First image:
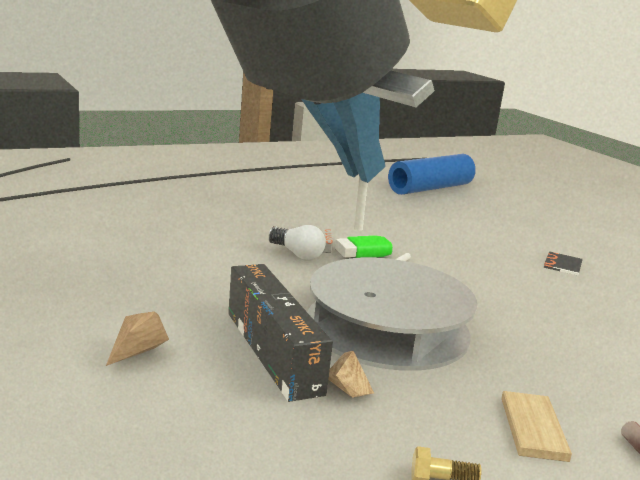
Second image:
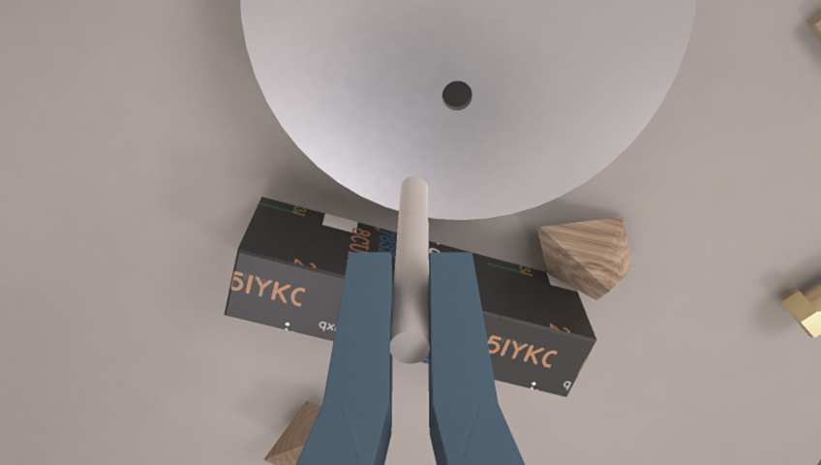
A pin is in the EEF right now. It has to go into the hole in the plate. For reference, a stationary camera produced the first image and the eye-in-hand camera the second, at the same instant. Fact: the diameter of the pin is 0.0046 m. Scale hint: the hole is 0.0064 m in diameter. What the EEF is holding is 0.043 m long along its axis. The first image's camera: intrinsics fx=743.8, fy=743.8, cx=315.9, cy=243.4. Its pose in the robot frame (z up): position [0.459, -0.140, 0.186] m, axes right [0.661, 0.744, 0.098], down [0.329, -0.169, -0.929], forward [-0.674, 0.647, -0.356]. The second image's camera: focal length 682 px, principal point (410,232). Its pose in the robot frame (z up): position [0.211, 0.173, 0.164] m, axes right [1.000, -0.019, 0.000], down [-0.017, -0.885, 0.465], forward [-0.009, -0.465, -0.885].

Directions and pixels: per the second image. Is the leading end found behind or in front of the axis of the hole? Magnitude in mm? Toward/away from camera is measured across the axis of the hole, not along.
Behind, 5 mm
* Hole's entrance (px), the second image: (457,95)
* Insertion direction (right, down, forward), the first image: [-0.10, 0.93, 0.36]
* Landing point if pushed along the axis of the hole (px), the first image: (350,290)
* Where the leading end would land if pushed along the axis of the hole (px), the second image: (413,121)
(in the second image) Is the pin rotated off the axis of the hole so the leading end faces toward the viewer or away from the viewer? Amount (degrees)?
Toward, 1°
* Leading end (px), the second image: (414,188)
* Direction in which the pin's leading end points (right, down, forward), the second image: [0.02, -0.48, 0.88]
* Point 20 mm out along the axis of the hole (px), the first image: (374,259)
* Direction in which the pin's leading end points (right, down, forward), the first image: [-0.08, 0.93, 0.35]
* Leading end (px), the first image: (358,229)
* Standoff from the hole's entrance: 35 mm
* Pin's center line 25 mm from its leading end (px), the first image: (363,182)
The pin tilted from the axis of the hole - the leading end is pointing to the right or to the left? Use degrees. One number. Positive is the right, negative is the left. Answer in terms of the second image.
1
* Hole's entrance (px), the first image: (370,294)
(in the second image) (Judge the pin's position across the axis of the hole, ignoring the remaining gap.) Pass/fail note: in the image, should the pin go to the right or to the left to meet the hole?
To the right
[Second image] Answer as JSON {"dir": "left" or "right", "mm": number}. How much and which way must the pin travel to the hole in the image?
{"dir": "right", "mm": 10}
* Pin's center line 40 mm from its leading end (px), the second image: (410,331)
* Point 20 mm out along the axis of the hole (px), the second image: (463,126)
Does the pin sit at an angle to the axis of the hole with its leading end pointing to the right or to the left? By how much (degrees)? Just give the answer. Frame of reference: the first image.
Right, 1°
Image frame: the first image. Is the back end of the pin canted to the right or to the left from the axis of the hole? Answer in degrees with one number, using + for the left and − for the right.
1
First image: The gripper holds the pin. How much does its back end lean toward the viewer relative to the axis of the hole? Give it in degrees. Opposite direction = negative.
0
